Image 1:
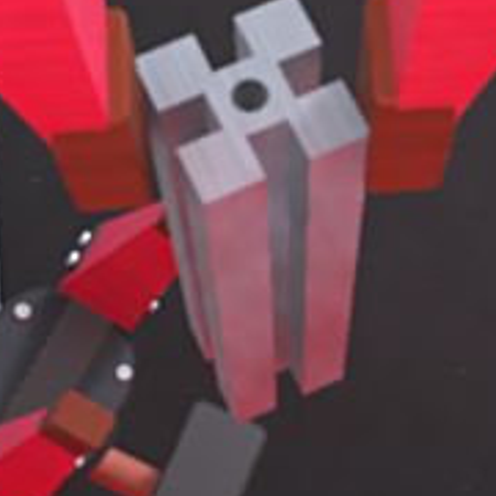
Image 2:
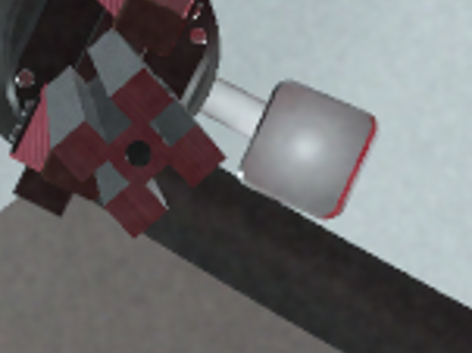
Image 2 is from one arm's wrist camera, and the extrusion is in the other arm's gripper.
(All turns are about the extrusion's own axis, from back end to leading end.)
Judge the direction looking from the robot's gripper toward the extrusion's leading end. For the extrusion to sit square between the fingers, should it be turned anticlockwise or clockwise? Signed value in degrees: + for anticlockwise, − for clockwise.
-21.4

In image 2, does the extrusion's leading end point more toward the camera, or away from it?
Toward

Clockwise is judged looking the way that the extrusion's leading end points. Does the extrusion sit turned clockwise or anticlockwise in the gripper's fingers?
Anticlockwise

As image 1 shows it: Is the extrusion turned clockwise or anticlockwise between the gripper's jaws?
Anticlockwise

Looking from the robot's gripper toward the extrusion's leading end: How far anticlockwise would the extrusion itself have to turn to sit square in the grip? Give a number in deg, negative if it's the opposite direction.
-21.4
